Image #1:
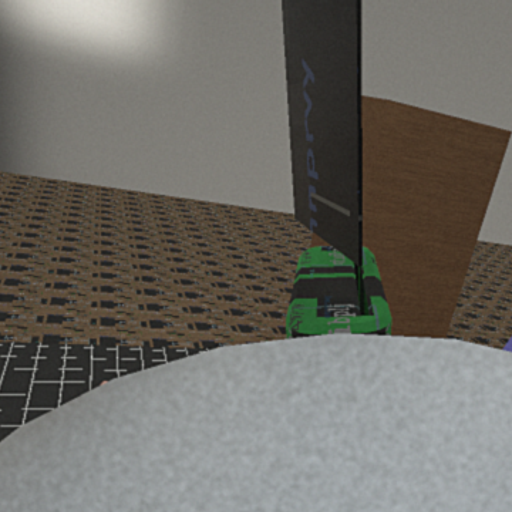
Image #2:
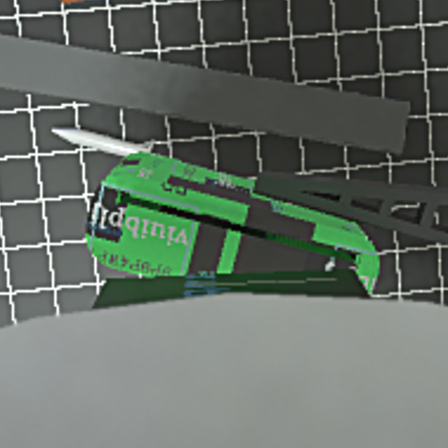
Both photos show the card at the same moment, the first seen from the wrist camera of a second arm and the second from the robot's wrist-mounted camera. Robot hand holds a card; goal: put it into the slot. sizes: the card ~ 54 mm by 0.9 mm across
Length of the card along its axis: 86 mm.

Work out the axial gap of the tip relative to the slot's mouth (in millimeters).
9 mm
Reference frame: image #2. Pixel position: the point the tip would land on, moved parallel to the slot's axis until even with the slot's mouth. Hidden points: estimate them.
[230, 265]
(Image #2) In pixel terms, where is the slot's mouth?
[239, 229]
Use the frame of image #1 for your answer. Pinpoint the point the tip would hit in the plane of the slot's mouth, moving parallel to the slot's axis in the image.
[324, 276]
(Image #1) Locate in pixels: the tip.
[322, 238]
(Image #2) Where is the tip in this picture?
[230, 275]
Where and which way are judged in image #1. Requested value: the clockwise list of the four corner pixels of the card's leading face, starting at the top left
[295, 220], [299, 219], [360, 264], [356, 265]
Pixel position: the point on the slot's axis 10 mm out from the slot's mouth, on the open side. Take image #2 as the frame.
[240, 238]
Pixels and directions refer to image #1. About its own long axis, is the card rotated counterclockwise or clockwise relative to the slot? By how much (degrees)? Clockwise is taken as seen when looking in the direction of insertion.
counterclockwise, 17°
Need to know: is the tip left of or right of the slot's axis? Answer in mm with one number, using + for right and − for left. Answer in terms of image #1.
-9
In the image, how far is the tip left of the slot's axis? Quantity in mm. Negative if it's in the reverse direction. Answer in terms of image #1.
9
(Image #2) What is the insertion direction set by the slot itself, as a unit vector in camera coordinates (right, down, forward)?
[-0.02, -0.35, 0.94]
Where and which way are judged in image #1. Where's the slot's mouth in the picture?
[359, 275]
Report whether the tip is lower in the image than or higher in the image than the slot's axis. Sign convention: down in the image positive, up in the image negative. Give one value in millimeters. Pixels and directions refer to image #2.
8
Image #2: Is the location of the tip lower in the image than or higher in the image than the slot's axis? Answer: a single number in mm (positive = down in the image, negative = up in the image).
8
